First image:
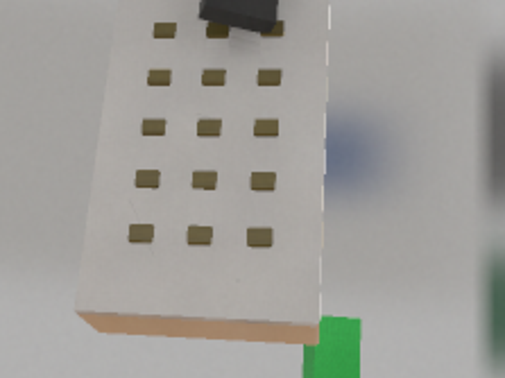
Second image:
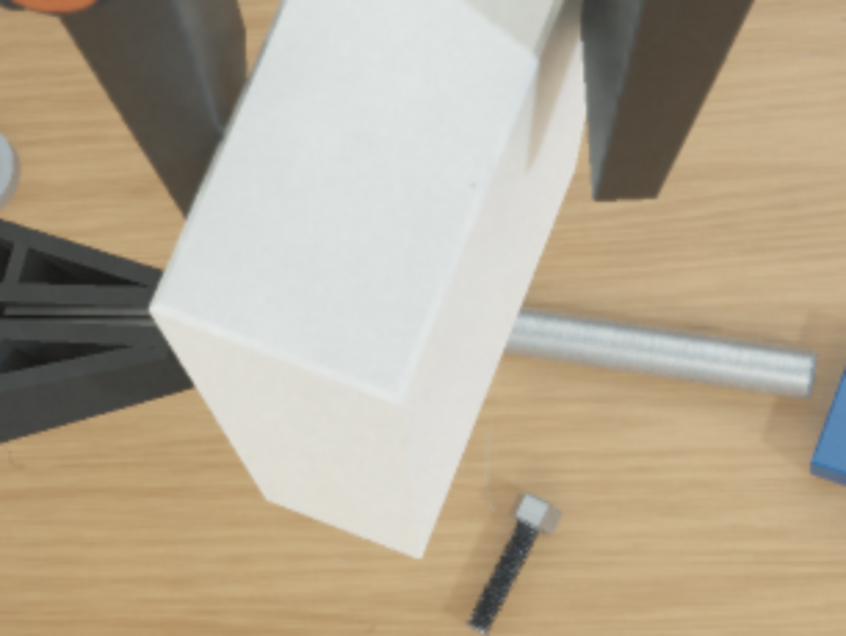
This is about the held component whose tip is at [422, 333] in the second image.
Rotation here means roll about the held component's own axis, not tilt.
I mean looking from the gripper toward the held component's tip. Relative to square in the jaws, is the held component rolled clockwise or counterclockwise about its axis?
Clockwise
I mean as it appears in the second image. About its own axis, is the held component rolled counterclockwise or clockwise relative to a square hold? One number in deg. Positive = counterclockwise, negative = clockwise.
-24
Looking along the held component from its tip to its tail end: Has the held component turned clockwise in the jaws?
No
